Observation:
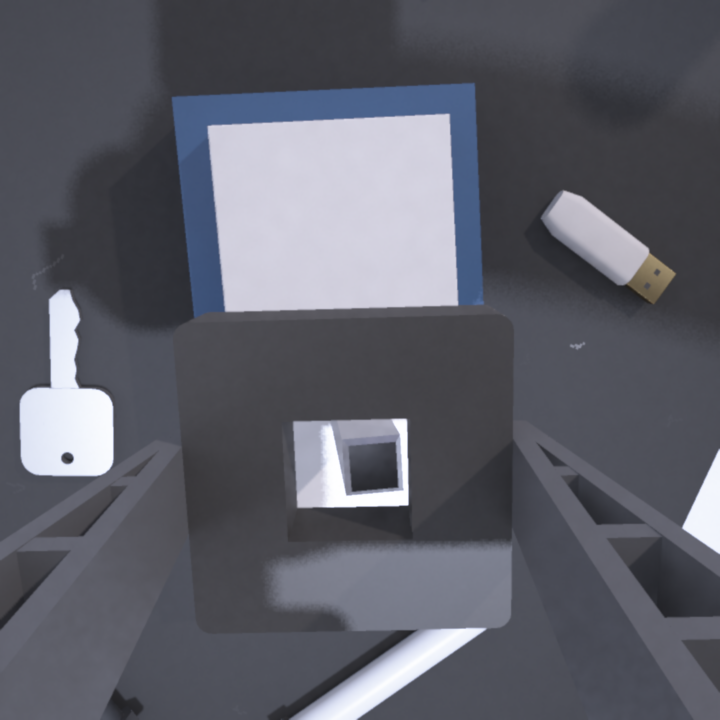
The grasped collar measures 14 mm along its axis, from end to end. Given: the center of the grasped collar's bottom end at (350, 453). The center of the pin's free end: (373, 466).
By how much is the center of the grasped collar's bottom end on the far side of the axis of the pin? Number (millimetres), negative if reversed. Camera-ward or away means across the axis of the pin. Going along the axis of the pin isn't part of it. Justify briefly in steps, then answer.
Leading end at (350, 453), pin at (373, 466)
Gap along the axis ≈ 6.4 mm
Pushed straight on, it lands at (348, 444)
Its miss has a component of 29.9 px closer to the camera
Scale that way ≈ 5.18 px/mm
Offset = 29.9 / 5.18 = 5.8 mm
Final answer: -5.8

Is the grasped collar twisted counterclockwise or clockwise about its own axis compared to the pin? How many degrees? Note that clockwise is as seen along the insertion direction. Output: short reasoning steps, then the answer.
Across its leading end, its midline runs from (206, 456) to (496, 449)
Matched to the pin, that would run from (206, 461) to (496, 444)
So it's rolled about 2° clockwise
Final answer: clockwise, 2°

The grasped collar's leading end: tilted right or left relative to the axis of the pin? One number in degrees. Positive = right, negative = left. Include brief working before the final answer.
Leading end at (350, 453)
10 mm back along its center line: (348, 472)
If it were straight, that would be at (355, 469)
The difference has a component of 7.1 px left
At about 6.16 px/mm, that's 7.1 / 6.16 = 1.2 mm
Its tail end leans asin(1.2 / 10) = 7° that way, so its leading end points right
Final answer: +7

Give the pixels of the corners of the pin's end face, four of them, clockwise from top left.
(348, 445), (396, 441), (398, 487), (351, 492)
